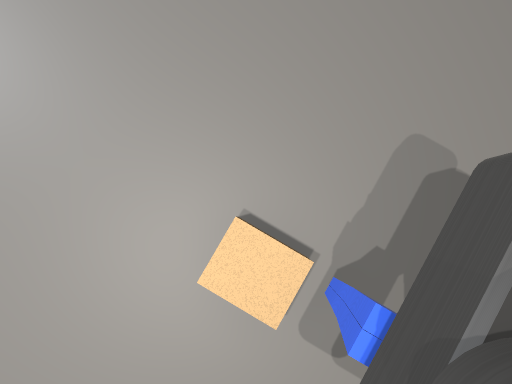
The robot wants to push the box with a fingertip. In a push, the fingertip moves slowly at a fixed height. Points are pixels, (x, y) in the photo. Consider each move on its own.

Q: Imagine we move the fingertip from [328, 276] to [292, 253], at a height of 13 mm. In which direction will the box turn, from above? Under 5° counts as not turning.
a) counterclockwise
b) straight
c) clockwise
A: a

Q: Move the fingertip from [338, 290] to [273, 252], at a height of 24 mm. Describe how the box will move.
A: It slides, and turns counterclockwise by about 20° (seen from above).

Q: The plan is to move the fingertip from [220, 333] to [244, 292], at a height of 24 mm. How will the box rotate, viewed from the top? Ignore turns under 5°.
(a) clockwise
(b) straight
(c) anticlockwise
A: b

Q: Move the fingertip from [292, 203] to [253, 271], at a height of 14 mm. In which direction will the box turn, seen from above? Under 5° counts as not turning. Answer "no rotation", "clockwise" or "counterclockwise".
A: no rotation

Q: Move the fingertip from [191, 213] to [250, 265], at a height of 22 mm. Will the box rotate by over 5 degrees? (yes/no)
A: no

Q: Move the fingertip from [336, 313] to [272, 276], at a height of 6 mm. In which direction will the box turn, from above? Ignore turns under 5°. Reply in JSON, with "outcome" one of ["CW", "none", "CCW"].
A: {"outcome": "none"}

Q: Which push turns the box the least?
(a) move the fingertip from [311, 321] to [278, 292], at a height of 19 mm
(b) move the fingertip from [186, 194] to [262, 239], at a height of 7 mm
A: (a)

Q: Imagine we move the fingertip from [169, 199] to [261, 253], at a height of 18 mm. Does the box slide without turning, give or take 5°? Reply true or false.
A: false

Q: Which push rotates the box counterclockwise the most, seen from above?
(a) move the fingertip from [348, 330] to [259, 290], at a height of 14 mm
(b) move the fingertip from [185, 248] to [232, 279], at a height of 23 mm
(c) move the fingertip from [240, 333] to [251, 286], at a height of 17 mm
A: (b)

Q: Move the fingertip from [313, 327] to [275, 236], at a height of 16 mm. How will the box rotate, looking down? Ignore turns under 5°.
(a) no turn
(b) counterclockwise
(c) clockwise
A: b

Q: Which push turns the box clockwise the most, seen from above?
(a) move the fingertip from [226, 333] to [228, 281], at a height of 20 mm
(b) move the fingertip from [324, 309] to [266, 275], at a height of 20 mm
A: (a)
